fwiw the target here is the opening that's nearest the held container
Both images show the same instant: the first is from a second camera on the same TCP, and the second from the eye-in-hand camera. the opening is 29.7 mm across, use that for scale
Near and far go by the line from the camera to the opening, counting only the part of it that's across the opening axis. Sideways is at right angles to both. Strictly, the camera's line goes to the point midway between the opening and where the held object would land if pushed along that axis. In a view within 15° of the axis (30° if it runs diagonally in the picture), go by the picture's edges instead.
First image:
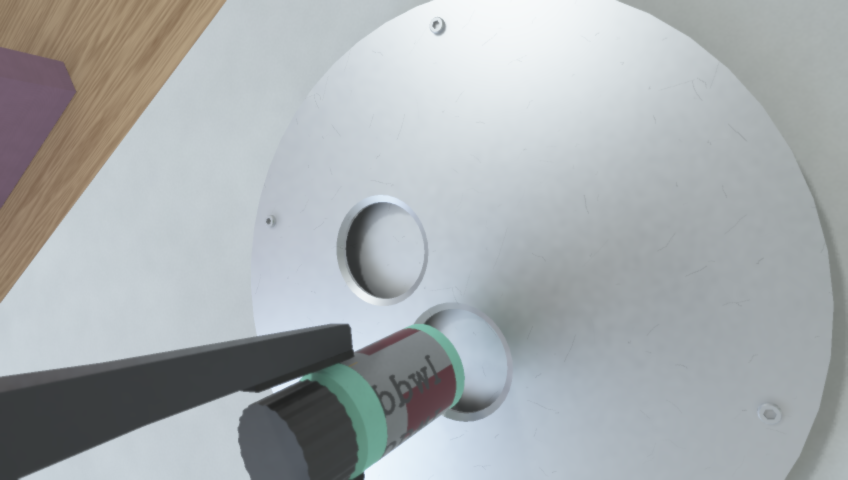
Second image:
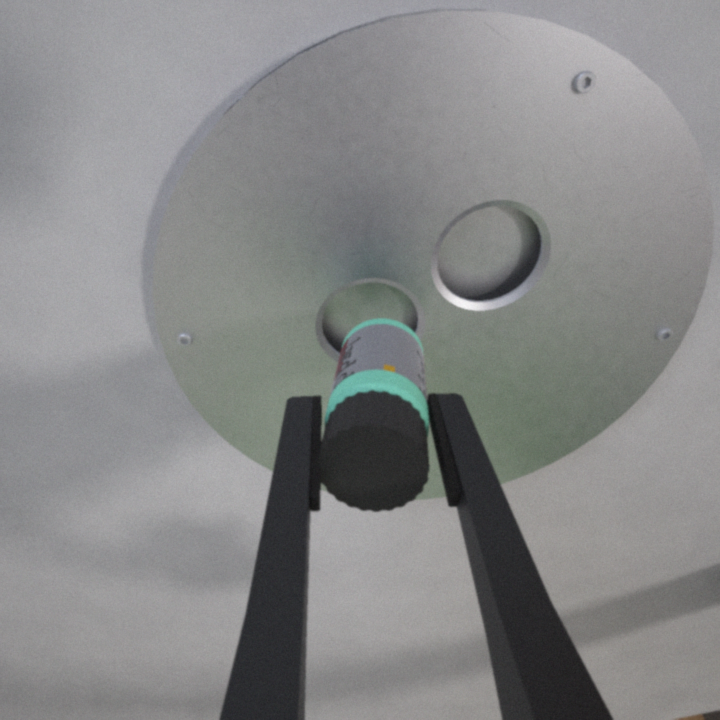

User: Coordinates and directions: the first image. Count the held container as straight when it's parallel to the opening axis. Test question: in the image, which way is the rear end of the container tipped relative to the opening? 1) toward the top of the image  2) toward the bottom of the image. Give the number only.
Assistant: 2

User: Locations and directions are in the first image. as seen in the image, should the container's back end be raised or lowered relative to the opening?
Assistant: it should be raised.

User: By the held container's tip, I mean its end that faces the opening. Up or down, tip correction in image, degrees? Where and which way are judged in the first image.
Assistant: Down 2.8°

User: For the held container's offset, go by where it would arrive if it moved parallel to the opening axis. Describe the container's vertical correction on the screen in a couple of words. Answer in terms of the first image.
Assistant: Move it down

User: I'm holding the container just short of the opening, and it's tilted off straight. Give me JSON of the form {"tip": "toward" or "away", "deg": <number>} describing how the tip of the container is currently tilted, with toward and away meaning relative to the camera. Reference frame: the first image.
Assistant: {"tip": "toward", "deg": 11.7}
